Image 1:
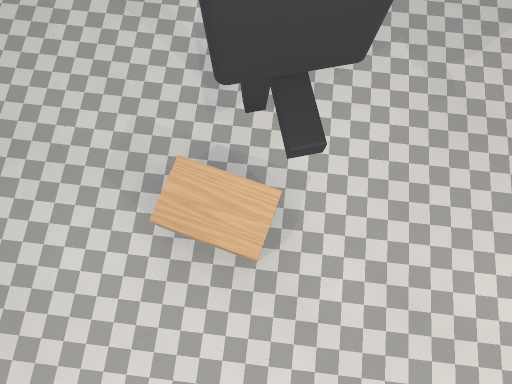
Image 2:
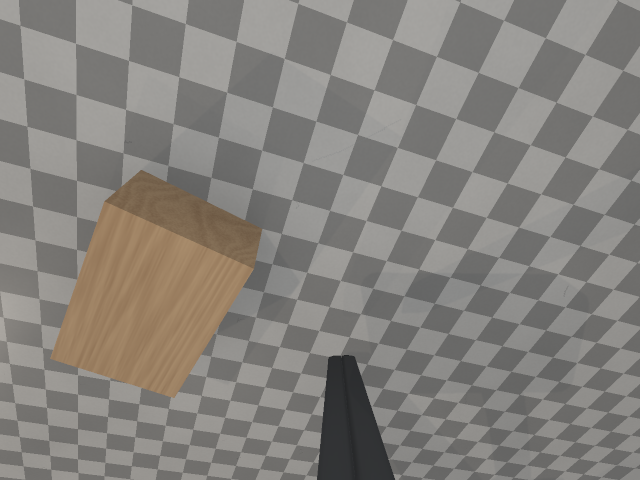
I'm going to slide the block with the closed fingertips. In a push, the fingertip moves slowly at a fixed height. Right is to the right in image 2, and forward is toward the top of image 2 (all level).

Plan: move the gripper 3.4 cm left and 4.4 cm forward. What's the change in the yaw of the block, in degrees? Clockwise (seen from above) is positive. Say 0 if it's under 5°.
-26

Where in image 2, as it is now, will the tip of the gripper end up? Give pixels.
[211, 246]
